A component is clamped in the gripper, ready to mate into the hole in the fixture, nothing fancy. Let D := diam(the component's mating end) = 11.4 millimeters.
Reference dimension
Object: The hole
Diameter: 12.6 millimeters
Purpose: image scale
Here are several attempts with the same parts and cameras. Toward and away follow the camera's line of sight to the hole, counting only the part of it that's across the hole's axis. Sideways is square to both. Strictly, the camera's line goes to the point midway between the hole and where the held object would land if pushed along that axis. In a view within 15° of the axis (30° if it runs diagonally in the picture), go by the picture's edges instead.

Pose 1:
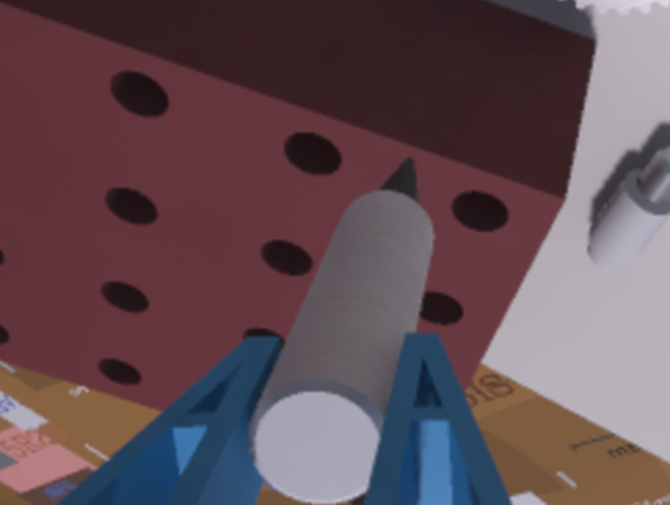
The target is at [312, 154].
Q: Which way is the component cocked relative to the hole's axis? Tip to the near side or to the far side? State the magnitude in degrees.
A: 29° to the far side
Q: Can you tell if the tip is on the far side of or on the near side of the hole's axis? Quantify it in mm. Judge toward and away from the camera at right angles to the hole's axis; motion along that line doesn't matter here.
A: 15.9 mm to the near side
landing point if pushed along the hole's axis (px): [417, 138]
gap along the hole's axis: 7.3 mm

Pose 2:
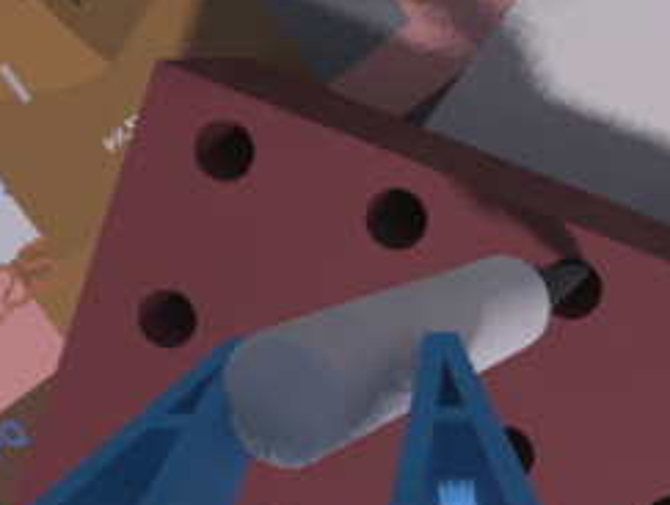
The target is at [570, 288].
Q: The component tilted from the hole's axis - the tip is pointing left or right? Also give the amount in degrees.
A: 16° right
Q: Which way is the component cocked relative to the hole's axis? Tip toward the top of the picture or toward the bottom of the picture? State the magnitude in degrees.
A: 3° down
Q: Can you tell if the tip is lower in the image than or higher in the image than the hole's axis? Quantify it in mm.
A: 4.0 mm higher
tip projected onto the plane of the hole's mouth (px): [583, 269]
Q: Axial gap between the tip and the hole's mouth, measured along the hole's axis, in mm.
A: Hard to tell from nearly end-on: probably 0 to 6 mm. A side view would help.

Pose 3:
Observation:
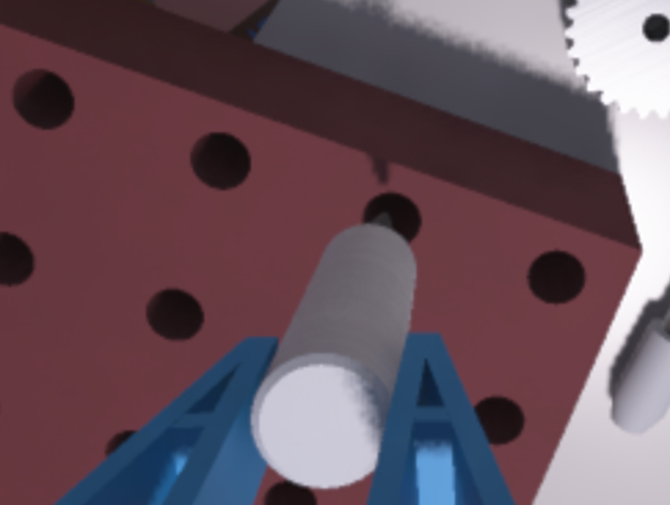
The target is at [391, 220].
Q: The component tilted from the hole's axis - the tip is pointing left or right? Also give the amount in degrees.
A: 1° left
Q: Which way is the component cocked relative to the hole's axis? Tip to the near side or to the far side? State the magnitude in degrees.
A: 8° to the far side
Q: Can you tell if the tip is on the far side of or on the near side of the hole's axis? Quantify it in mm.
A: 4.1 mm to the near side
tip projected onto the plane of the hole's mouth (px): [390, 200]
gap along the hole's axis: 10.8 mm

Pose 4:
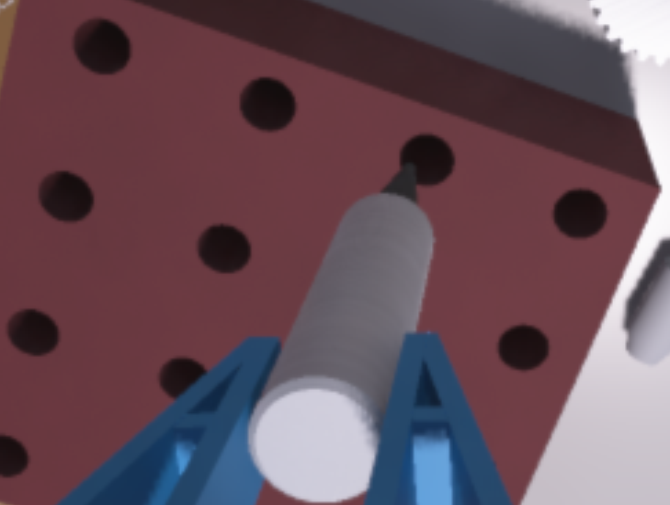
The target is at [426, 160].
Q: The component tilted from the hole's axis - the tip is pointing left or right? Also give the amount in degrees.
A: 1° right
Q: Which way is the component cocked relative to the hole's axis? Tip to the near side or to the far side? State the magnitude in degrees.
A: 3° to the far side
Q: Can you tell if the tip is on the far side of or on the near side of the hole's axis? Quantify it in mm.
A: 8.3 mm to the near side
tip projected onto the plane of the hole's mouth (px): [421, 122]
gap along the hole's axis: 30.0 mm

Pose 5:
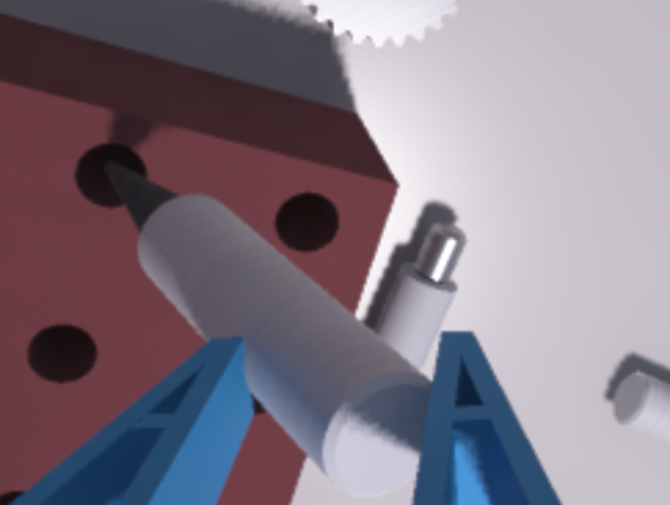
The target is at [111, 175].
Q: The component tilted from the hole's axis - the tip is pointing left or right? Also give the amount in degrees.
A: 18° left
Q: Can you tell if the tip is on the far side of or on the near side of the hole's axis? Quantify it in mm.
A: 1.8 mm to the near side
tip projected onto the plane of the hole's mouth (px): [111, 166]
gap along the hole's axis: 0.5 mm

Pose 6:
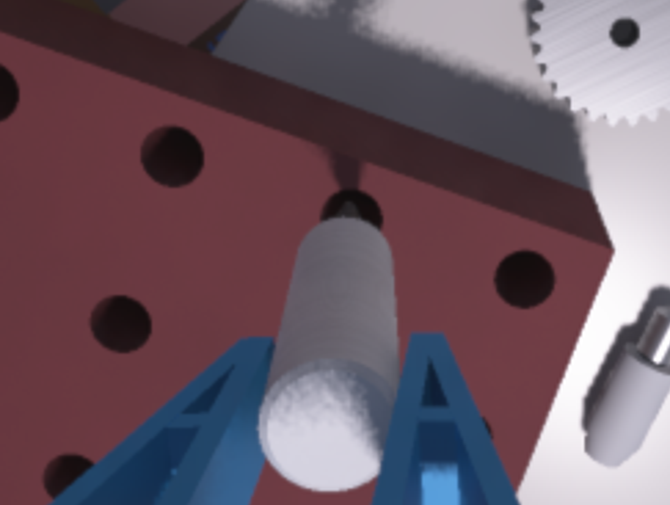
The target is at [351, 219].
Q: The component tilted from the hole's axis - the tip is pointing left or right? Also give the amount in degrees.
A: 5° left
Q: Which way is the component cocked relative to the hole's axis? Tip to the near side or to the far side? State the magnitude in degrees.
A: 3° to the far side
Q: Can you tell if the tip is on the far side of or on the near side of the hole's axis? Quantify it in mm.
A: 2.5 mm to the near side
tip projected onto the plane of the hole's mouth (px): [350, 205]
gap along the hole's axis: 1.8 mm

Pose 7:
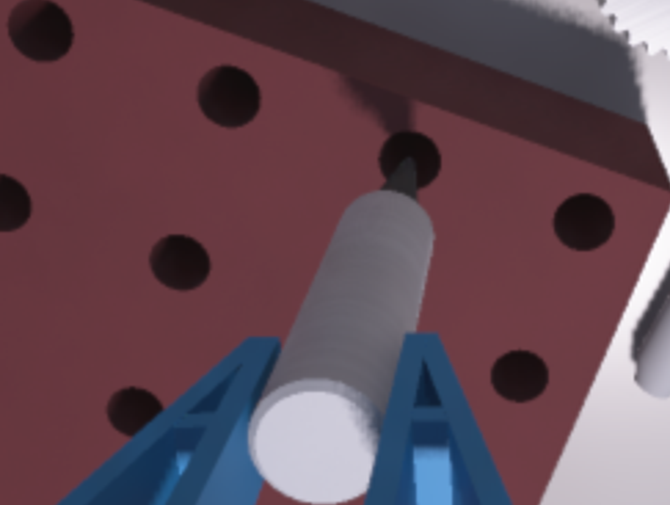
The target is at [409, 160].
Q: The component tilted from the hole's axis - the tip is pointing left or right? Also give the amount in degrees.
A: 0°
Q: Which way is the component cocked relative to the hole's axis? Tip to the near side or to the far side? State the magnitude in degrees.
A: 0°
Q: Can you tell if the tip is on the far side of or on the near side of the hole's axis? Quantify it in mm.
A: 0.0 mm
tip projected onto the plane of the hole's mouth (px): [409, 160]
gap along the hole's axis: 1.6 mm

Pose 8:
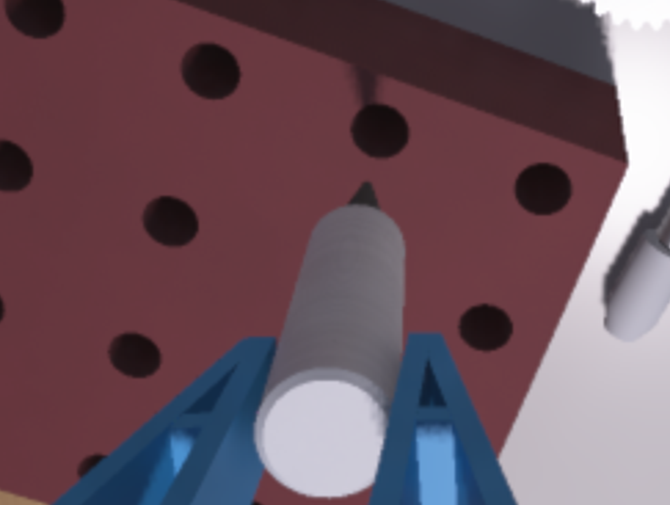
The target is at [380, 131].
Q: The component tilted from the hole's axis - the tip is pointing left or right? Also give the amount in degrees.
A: 3° left
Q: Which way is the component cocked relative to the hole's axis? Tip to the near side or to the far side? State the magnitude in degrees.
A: 10° to the far side
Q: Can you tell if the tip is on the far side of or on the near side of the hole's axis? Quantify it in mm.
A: 4.0 mm to the far side
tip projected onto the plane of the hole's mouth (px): [381, 150]
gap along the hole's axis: 19.7 mm
